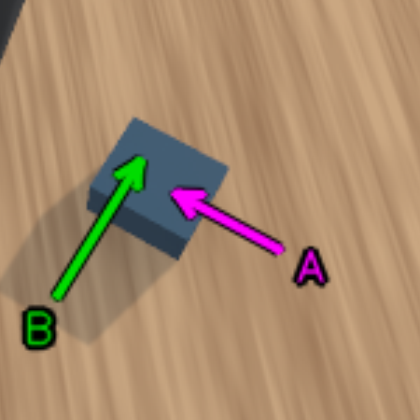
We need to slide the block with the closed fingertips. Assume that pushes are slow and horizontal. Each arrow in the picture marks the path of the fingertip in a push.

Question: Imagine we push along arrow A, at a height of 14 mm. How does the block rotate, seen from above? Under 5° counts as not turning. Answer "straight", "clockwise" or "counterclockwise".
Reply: straight
